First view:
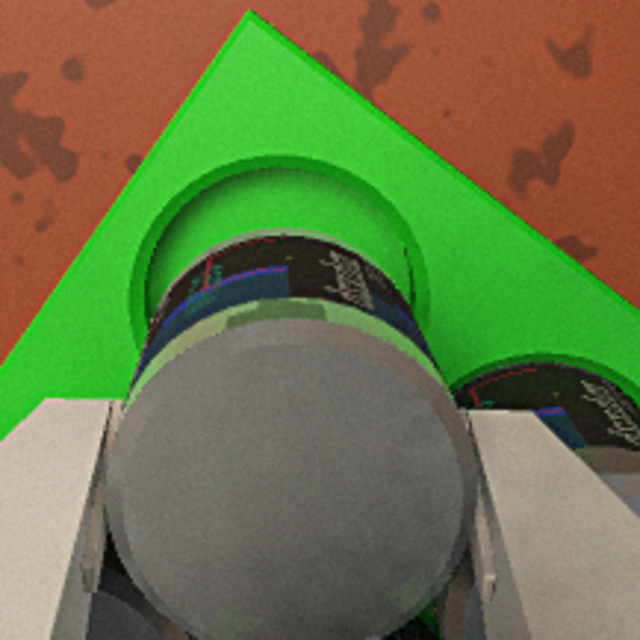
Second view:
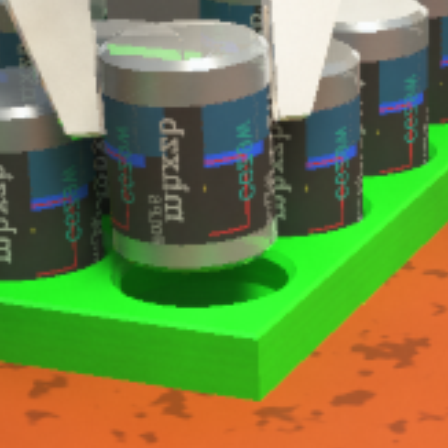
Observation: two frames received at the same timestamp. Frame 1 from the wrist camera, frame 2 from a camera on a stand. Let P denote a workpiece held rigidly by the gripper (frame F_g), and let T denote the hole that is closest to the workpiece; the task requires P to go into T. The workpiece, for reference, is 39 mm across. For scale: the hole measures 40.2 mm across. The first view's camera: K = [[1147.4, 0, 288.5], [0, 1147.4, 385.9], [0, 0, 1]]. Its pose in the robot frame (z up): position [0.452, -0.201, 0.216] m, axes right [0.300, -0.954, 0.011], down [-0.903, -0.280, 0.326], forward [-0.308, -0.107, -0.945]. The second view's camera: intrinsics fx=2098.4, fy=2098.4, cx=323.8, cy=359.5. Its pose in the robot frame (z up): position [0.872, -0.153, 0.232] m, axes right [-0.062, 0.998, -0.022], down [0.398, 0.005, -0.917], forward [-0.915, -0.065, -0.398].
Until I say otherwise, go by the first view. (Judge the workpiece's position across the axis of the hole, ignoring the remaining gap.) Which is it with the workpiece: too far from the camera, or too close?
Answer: Too far from the camera, 6 mm.
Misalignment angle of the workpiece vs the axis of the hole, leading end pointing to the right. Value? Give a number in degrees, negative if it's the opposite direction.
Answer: -1
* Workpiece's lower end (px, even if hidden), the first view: (283, 358)
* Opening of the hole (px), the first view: (279, 307)
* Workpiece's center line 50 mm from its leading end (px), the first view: (293, 504)
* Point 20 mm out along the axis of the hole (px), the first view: (280, 347)
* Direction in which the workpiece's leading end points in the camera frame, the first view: [-0.03, -0.32, 0.95]
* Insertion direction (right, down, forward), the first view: [-0.01, -0.33, 0.95]
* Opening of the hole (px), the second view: (203, 272)
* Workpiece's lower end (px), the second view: (195, 246)
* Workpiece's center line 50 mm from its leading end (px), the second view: (182, 41)
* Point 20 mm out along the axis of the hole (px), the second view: (199, 192)
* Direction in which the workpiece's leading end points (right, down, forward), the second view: [0.04, 0.91, 0.40]
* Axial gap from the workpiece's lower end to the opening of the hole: 4 mm
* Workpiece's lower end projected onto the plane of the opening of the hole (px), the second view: (196, 263)
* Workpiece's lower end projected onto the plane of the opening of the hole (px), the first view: (282, 349)
